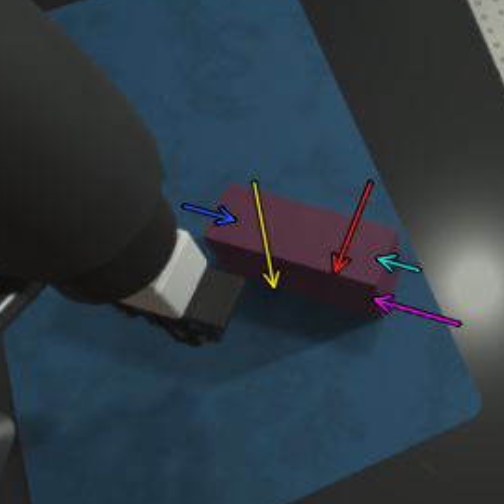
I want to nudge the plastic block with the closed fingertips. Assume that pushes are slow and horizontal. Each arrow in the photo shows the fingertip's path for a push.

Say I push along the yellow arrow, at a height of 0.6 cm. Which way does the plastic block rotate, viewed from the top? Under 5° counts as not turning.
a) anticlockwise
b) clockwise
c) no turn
a
